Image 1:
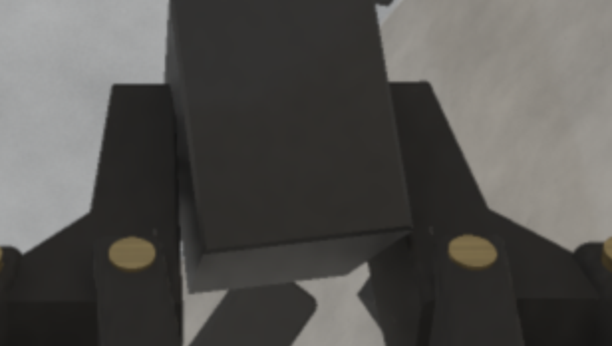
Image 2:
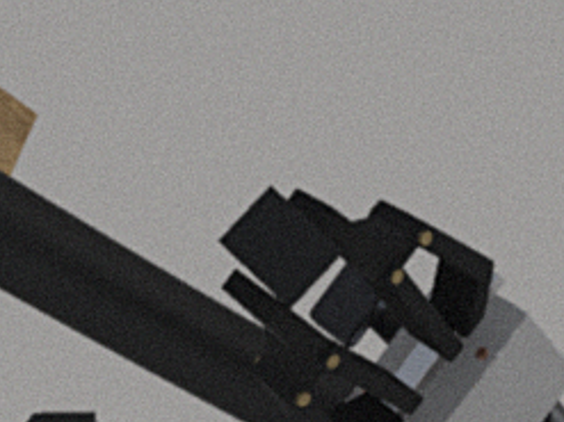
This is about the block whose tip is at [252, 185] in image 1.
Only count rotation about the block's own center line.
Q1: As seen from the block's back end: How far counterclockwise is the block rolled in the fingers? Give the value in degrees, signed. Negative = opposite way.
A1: +6
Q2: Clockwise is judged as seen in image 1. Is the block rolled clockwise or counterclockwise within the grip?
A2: Counterclockwise
